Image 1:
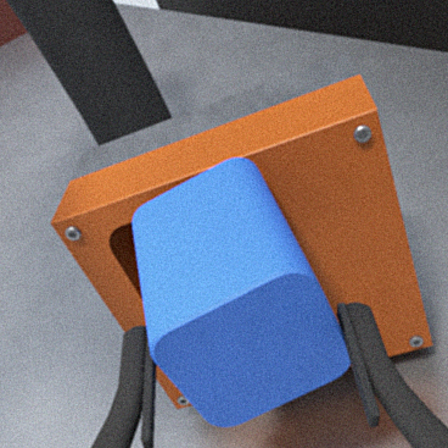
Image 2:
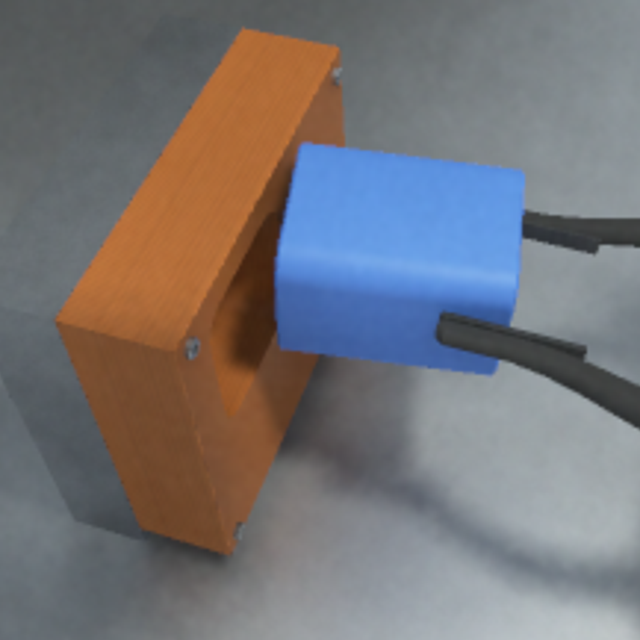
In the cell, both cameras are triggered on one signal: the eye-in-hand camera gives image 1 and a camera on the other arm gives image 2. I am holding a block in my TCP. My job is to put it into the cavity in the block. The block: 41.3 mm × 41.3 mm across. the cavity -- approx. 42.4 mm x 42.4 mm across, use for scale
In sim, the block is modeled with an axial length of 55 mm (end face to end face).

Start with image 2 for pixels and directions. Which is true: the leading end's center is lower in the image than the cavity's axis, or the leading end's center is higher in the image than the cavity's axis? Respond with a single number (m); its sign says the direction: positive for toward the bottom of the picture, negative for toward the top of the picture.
-0.0190
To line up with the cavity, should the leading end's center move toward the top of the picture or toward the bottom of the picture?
down
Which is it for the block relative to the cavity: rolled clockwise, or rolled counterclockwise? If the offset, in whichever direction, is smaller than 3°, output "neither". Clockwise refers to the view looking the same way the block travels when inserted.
counterclockwise
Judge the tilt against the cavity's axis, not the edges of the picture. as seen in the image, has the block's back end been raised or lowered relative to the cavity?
it's been raised.
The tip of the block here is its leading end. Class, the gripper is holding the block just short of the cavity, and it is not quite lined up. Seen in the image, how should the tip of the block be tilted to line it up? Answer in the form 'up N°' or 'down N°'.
up 7°
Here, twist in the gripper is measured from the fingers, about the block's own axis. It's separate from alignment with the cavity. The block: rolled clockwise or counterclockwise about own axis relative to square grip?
counterclockwise
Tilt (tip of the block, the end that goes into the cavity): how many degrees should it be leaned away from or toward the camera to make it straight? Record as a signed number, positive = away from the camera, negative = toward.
11°
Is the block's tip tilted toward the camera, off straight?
Yes.
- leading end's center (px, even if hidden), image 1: (214, 232)
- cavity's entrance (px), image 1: (186, 263)
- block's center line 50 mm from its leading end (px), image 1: (252, 342)
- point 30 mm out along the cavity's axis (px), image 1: (179, 324)
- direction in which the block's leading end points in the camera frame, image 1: [-0.21, -0.61, 0.77]
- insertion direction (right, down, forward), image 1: [0.01, -0.62, 0.78]
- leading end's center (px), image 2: (289, 247)
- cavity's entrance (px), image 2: (251, 315)
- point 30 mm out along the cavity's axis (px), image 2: (365, 344)
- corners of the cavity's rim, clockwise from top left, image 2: (275, 198), (288, 304), (229, 429), (205, 329)
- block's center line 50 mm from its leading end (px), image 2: (488, 272)
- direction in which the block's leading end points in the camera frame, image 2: [-0.99, -0.13, 0.02]
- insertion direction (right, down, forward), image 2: [-0.95, -0.23, 0.20]
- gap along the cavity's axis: 0.0053 m
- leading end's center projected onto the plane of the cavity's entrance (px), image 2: (269, 242)
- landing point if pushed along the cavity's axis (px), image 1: (215, 223)
